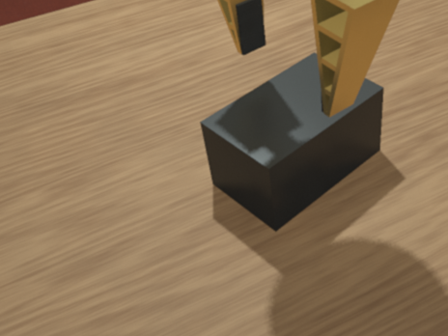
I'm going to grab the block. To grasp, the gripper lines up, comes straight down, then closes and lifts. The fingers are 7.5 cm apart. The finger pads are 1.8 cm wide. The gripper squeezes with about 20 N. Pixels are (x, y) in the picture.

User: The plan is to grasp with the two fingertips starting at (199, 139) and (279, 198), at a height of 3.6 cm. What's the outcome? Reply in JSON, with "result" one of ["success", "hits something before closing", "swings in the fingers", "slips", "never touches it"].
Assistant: {"result": "success"}
